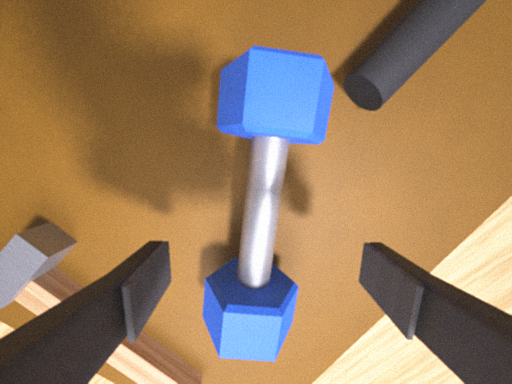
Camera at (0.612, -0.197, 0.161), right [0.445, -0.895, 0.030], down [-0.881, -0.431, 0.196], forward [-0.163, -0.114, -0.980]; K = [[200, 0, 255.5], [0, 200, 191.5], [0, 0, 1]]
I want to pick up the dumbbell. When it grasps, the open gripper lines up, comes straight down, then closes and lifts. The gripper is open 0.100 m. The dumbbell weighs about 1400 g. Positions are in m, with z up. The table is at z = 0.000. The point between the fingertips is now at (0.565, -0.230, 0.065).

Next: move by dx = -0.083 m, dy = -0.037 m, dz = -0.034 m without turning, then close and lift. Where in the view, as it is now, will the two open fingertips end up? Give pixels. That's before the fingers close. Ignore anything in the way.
(192, 344) and (320, 343)

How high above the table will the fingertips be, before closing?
0.031 m

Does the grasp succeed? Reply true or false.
false

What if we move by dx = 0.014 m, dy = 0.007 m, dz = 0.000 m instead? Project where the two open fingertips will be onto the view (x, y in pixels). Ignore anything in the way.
(167, 233) and (363, 235)

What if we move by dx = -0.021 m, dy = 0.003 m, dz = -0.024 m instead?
(168, 265) and (320, 266)

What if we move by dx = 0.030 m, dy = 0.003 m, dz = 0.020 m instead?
(173, 222) and (421, 224)

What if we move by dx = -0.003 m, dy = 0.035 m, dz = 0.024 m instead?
(56, 263) and (315, 264)
